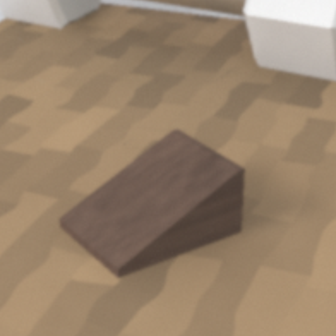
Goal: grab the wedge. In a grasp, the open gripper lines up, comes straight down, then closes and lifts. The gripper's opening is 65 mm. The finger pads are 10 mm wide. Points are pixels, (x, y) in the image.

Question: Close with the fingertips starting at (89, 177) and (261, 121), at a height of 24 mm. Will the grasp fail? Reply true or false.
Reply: true
